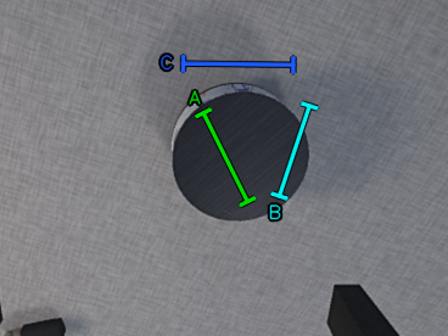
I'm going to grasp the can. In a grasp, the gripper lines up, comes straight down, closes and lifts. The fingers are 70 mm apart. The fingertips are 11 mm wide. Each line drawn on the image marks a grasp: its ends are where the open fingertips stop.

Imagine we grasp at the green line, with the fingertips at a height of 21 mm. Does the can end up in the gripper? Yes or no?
No
